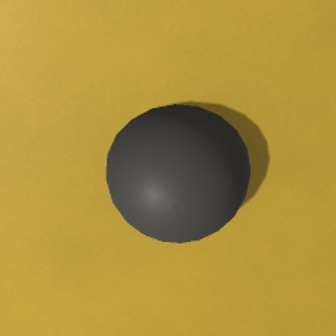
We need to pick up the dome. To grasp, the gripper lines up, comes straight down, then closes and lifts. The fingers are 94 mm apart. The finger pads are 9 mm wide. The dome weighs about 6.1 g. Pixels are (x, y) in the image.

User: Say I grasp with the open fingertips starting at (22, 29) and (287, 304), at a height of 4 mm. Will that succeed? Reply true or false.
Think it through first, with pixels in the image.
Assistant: Way in: clear.
The fingers overlap it by 13 mm from their tips.
Width at the pads: 32 mm
Once gripped, the pads press on it about 15° from head-on.
Weight: about 6.1 g
Center of mass: (178, 184), 2 mm horizontally from the middle of where it's gripped
The pads can hold that.
Answer: true
